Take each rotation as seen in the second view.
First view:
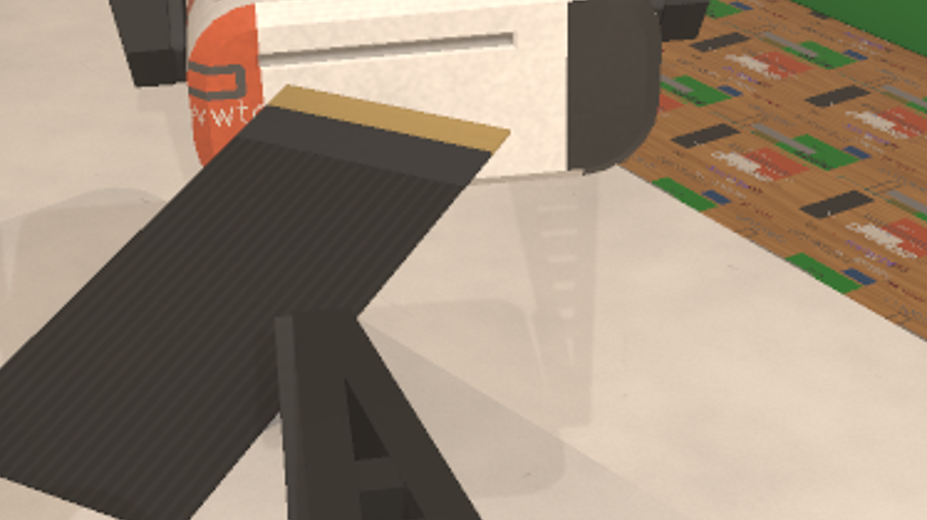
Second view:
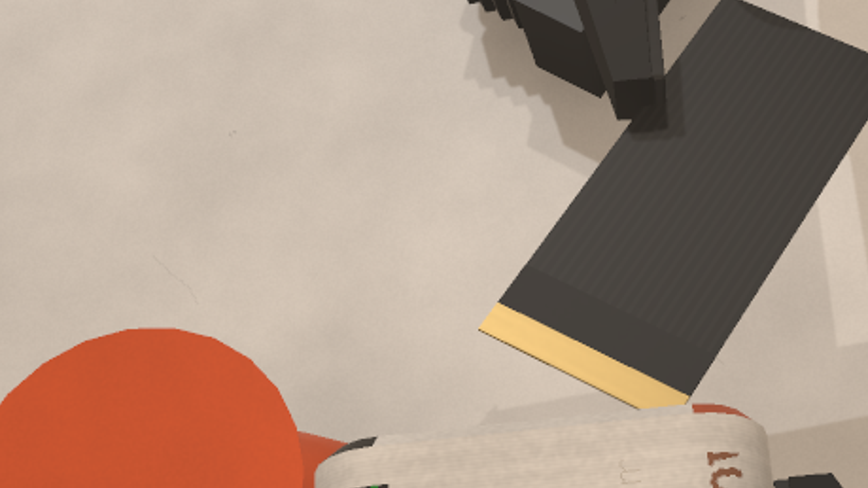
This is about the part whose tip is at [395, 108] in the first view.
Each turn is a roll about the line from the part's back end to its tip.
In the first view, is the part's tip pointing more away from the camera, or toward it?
Away
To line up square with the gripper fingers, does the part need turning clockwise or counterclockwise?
Counterclockwise
